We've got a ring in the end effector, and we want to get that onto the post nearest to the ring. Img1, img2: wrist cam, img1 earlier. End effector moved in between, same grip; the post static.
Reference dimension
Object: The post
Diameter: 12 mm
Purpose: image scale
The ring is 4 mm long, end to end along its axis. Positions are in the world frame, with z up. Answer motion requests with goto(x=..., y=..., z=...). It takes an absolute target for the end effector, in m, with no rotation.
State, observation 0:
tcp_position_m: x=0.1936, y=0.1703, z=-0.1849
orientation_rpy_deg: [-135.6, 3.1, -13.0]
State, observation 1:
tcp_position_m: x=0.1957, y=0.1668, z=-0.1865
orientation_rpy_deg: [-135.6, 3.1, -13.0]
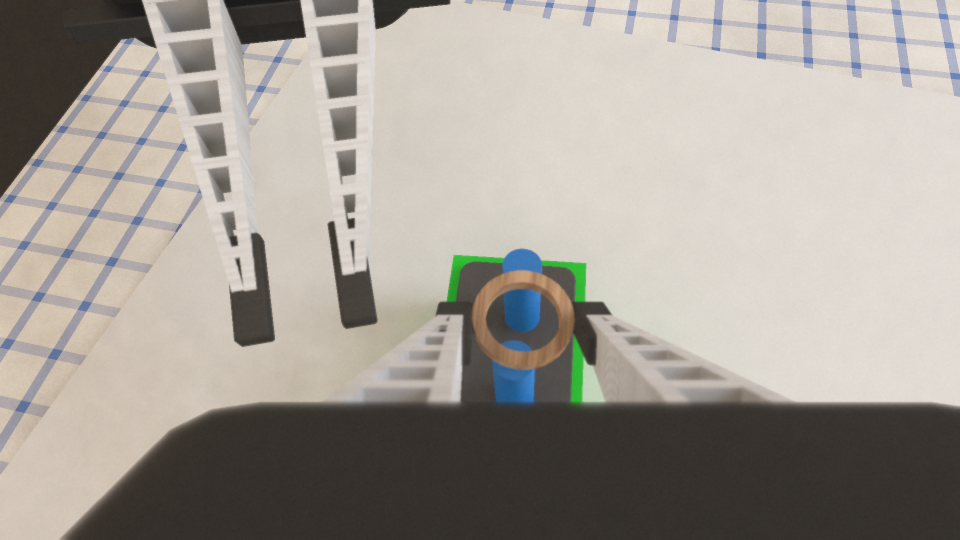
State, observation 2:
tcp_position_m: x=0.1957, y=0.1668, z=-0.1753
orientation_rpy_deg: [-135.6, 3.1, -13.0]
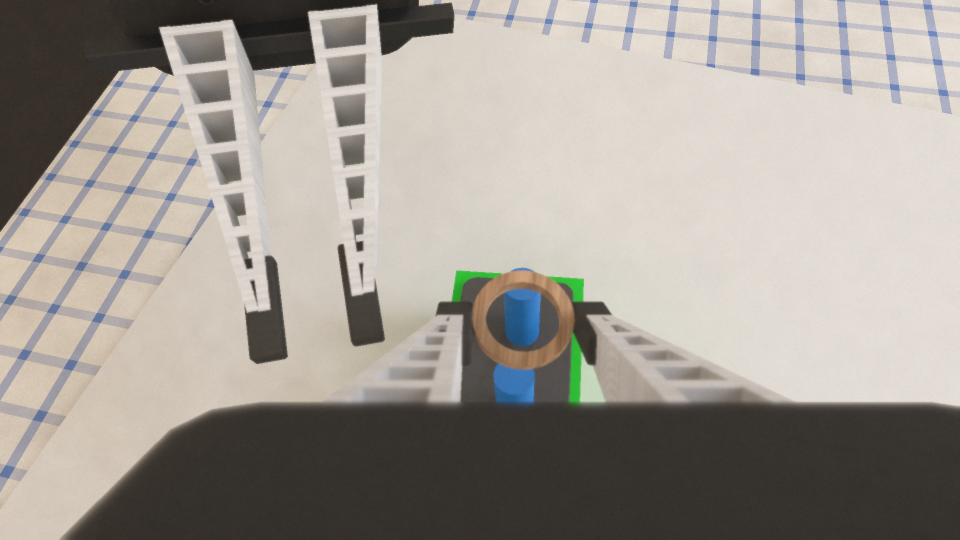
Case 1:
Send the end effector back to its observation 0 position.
goto(x=0.1936, y=0.1703, z=-0.1849)
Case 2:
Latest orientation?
[-135.6, 3.1, -13.0]
